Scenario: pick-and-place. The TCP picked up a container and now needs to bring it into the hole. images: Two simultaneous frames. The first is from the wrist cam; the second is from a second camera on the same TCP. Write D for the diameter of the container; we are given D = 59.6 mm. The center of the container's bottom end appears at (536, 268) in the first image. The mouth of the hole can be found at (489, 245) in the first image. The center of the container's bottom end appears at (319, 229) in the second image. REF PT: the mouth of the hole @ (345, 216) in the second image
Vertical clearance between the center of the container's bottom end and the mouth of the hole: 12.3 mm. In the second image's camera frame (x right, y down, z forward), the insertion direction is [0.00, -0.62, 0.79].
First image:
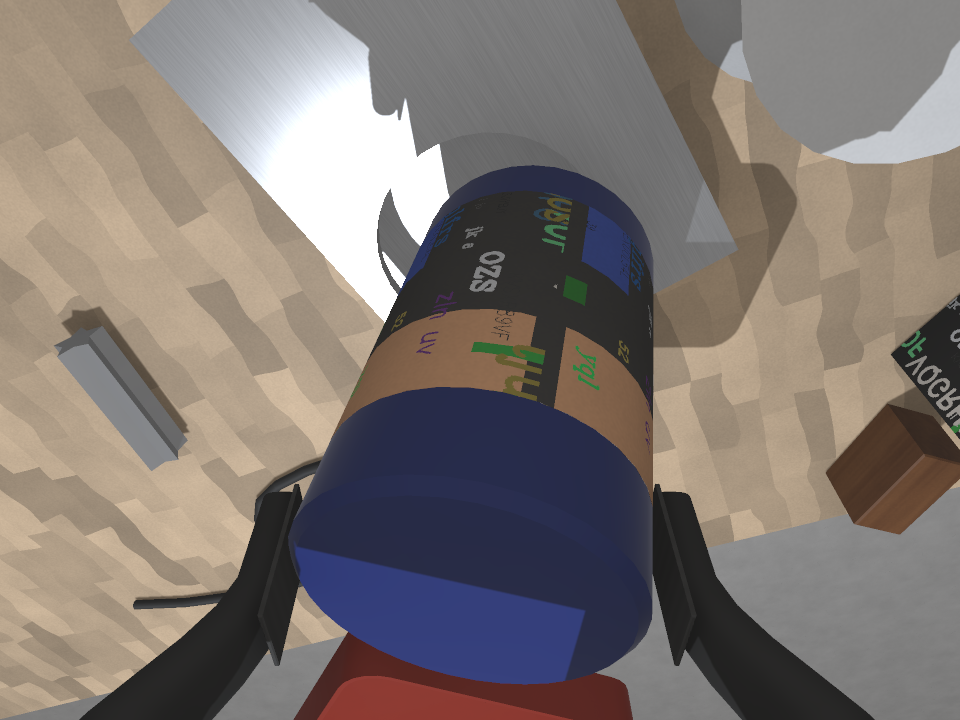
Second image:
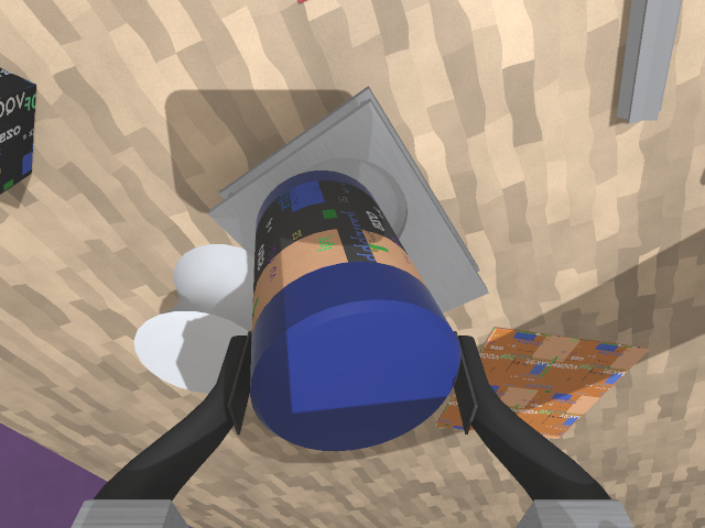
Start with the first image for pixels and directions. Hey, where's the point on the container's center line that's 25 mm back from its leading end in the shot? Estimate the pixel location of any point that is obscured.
(523, 327)

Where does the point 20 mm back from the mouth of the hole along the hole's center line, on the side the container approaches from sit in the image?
(490, 281)

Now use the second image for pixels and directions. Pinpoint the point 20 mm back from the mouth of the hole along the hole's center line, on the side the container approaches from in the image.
(345, 238)

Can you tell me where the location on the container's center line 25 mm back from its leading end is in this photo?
(326, 256)

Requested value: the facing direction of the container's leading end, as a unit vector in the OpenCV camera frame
[-0.19, -0.53, 0.82]

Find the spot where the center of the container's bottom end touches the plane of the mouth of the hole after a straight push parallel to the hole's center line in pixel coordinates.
(321, 215)

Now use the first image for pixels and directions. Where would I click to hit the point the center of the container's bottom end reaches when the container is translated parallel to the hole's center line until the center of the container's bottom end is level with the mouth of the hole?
(533, 246)

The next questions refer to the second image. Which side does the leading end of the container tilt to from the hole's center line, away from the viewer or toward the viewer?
Away

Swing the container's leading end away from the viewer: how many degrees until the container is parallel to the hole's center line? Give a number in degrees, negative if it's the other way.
-6

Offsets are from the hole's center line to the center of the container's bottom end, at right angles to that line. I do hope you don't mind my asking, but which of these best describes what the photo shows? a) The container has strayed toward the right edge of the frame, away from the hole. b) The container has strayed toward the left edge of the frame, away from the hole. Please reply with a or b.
b

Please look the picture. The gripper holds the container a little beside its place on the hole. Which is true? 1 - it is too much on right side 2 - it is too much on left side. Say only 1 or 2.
2

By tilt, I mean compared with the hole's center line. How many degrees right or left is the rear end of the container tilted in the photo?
10° right.

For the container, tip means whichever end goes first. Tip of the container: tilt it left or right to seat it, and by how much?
Right by 10°

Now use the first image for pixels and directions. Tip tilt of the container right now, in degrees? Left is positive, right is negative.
-11°

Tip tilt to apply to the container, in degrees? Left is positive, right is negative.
+11°
